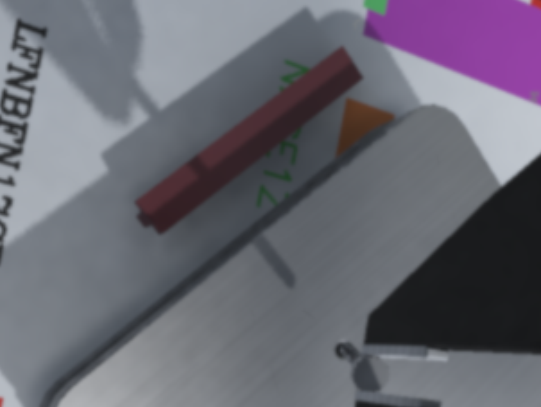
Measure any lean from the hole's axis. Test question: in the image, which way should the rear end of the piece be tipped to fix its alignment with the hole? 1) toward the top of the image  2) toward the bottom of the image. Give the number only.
1
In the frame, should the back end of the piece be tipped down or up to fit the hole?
up
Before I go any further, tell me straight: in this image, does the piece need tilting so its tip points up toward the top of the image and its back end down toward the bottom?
No
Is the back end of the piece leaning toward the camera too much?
Yes
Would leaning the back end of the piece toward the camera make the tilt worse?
Yes
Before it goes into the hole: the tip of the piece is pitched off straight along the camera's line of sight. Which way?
Away from the lens
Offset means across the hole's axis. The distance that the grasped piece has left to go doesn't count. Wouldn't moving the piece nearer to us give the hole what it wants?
No
